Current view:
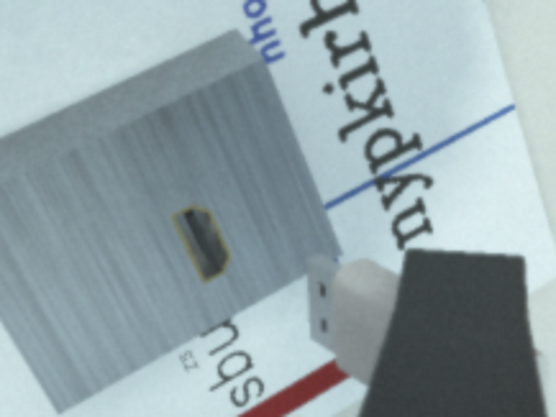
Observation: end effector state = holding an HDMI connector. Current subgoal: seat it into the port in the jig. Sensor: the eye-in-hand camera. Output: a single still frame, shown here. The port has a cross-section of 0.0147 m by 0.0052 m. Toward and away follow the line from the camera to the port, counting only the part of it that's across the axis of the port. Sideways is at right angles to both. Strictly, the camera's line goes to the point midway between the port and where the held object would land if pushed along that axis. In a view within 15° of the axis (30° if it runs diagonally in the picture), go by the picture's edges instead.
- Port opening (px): (204, 241)
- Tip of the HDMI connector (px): (319, 293)
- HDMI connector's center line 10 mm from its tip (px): (356, 315)
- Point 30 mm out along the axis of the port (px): (259, 333)
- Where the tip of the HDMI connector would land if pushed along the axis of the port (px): (266, 220)
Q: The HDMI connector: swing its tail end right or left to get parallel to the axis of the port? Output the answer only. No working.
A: Left
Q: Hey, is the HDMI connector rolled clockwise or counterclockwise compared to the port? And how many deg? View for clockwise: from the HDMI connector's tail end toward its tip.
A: Clockwise, 20 degrees
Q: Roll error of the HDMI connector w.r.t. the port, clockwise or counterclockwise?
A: Clockwise
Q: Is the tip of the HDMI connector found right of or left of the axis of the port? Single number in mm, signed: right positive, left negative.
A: 11
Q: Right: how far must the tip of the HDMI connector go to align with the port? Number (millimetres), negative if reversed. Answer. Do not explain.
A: -11
